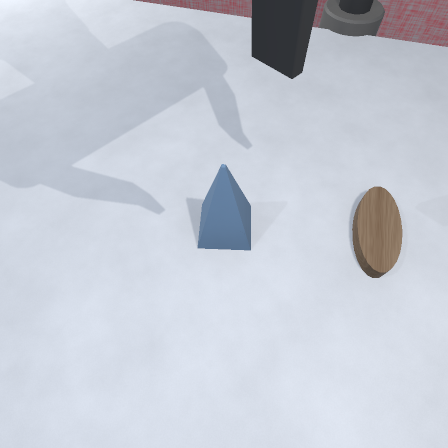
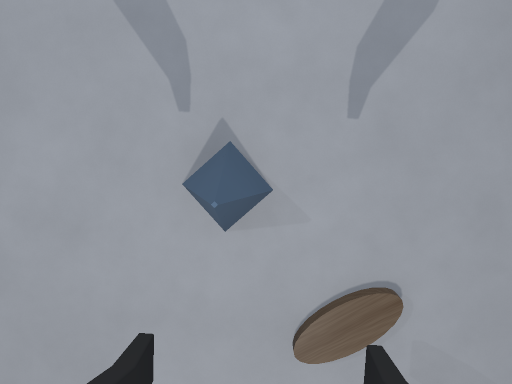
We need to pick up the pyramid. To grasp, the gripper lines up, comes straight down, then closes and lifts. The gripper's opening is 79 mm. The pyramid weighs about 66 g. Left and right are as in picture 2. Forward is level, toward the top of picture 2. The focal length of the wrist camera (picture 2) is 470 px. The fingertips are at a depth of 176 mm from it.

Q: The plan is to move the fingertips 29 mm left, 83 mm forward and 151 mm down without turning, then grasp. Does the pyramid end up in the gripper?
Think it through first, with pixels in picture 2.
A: Open fingertips: (162, 134) and (279, 138)
Their height above the table: 34 mm
Way in: clear.
Between the pads: nothing. They close 8 mm to the side of it.
Answer: No.
